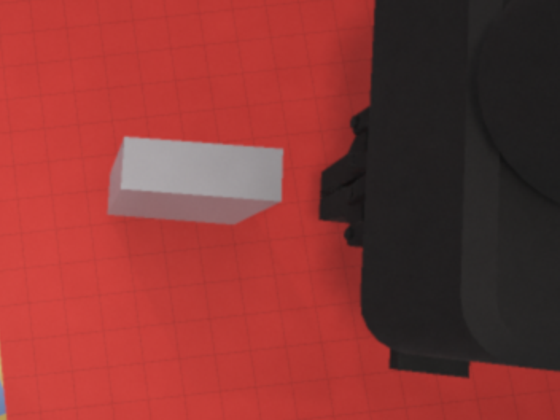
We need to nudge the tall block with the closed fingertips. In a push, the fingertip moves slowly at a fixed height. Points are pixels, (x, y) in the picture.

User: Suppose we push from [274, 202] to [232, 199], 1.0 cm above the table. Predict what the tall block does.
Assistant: It slides along with almost no turn.
